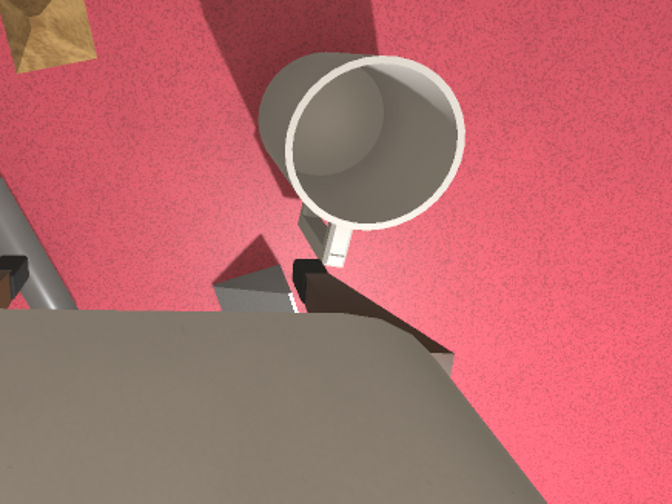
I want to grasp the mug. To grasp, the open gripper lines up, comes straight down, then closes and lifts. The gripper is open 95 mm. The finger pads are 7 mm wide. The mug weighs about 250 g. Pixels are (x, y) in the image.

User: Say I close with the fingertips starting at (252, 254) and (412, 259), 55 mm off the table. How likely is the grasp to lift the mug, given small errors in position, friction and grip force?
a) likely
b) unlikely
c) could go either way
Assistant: c
